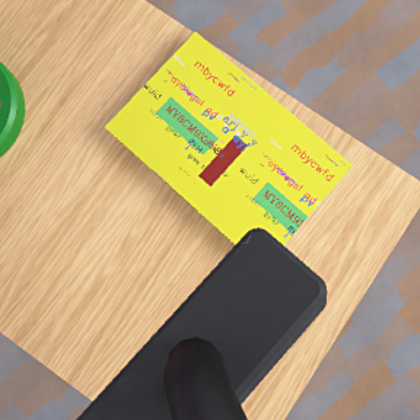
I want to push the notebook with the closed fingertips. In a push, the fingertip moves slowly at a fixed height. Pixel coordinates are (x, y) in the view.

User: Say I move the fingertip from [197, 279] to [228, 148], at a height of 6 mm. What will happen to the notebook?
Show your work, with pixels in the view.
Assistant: In the view, it goes mostly up.
The center of mass is at [228, 148].
The push's line passes through the center of mass.
Pushing up, through the center of mass, slides it with almost no turn.
Answer: It slides along with almost no turn.
